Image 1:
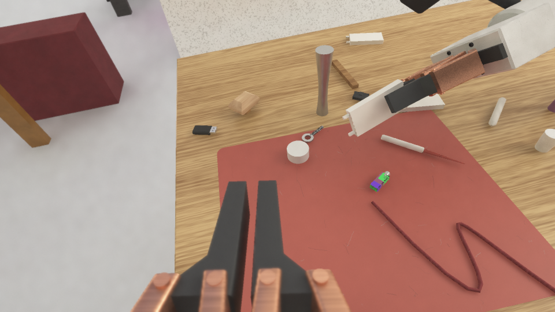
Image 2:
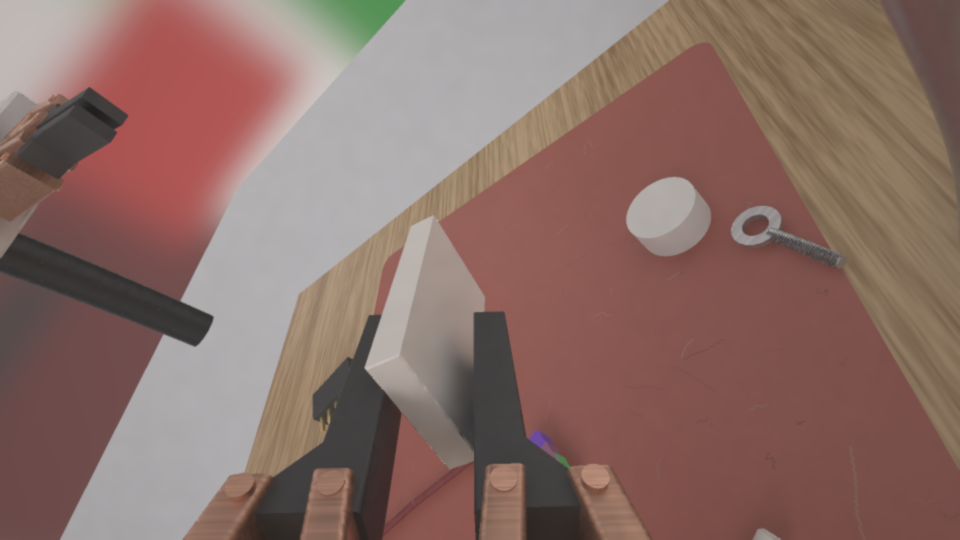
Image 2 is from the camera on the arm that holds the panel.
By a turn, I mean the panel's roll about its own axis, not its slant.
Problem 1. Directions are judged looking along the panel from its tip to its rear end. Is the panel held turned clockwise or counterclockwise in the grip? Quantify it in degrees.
26.4° clockwise
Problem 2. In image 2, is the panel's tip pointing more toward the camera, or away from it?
away
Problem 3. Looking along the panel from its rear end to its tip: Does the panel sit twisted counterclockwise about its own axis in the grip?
yes
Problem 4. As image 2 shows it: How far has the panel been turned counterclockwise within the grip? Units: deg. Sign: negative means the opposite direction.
+26.4
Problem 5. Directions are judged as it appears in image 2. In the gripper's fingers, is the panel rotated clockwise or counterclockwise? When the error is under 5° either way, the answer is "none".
counterclockwise
